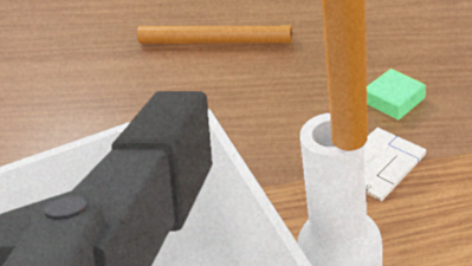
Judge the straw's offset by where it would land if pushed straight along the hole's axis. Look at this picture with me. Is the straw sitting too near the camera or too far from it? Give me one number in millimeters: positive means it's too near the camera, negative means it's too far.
+2.6 mm
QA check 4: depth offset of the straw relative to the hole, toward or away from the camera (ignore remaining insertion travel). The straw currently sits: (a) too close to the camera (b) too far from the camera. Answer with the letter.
a
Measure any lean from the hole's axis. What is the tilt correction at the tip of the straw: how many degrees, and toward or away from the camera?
4° toward the camera
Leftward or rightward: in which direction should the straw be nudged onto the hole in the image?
Leftward
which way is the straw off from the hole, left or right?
right
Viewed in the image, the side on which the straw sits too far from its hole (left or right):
Right
